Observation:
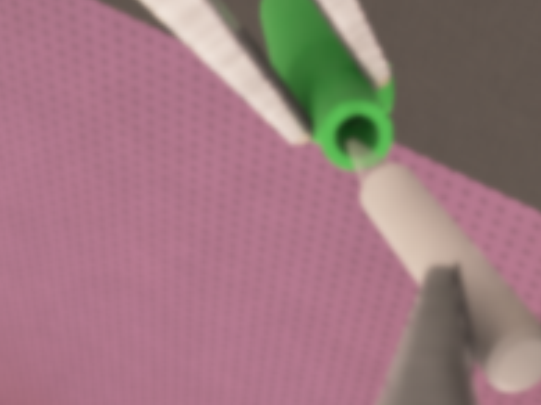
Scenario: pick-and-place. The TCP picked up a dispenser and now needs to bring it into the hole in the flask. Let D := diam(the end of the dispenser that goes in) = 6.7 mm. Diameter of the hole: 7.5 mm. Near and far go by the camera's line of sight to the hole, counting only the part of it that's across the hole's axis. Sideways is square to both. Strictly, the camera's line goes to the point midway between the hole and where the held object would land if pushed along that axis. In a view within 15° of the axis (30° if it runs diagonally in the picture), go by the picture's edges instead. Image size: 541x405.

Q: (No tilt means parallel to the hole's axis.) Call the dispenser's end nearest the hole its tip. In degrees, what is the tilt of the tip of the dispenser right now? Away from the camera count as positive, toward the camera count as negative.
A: -9°
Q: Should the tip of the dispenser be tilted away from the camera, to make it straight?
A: Yes
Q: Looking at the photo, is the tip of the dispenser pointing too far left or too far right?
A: It's pointing too far left.
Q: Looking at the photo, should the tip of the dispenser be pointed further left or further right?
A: It should be pointed further right.
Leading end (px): [351, 143]
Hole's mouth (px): [357, 136]
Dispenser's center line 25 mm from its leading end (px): [407, 214]
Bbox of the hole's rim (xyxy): [334, 113, 380, 158]
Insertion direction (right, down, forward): [-0.15, -0.46, 0.88]
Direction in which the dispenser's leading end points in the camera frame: [-0.33, -0.52, 0.79]
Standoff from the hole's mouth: 3.0 mm
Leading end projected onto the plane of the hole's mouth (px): [348, 137]
